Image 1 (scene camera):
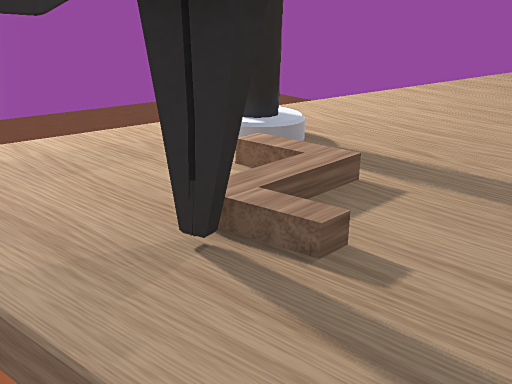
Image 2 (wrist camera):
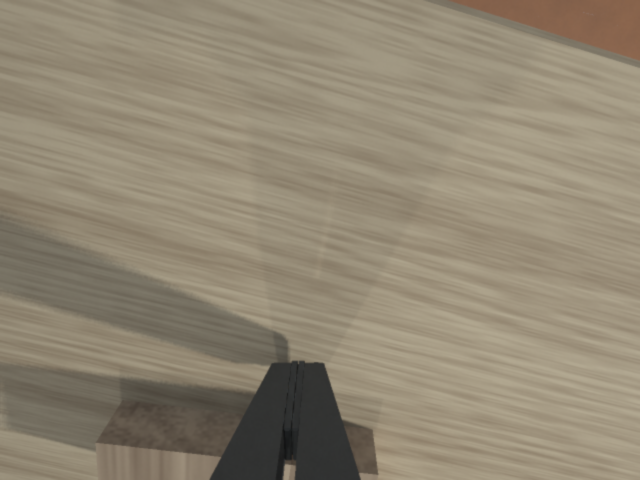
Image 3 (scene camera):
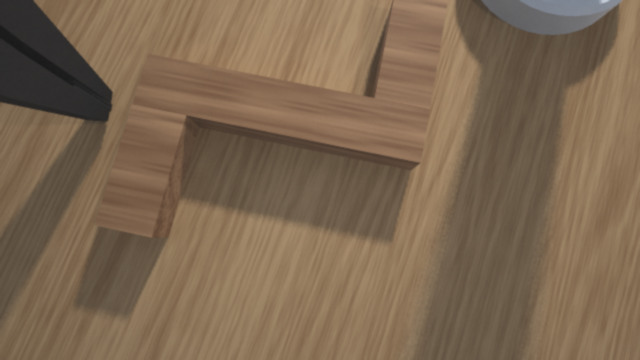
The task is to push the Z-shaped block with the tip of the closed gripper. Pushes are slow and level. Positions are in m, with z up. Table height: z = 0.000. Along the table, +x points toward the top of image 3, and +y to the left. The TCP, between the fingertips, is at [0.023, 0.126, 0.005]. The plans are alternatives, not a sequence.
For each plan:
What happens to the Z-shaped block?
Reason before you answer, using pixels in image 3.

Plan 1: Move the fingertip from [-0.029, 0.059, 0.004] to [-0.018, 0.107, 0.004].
Center of mass: [282, 113]
Path: [222, 204] to [130, 183]
Looking along the push, its line passes 0.053 m left of the center of mass.
Pushing on the left turns it clockwise.
Answer: It slides, and turns clockwise by about 10° (seen from above).

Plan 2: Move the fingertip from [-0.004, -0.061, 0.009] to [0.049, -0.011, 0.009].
Center of mass: [282, 113]
Path: [457, 155] to [358, 58]
Looking along the push, its line passes 0.050 m right of the center of mass.
Pushing on the right turns it counterclockwise.
Answer: It slides, and turns counterclockwise by about 20° (seen from above).

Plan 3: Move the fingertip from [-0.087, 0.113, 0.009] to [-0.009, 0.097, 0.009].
Center of mass: [282, 113]
Path: [100, 326] to [148, 164]
Looking along the push, its line passes 0.061 m left of the center of mass.
Pushing on the left turns it clockwise.
Answer: It slides, and turns clockwise by about 15° (seen from above).

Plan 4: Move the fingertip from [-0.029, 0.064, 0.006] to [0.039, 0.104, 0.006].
Center of mass: [282, 113]
Path: [211, 203] to [144, 79]
Looking along the push, its line passes 0.054 m left of the center of mass.
Pushing on the left turns it clockwise.
Answer: It slides, and turns clockwise by about 25° (seen from above).

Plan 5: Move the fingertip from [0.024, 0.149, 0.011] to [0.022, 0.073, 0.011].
Center of mass: [282, 113]
Path: [51, 100] to [196, 106]
Looking along the push, its line passes 0.002 m left of the center of mass.
That leaves almost no lever to turn it.
Answer: It slides along with almost no turn.
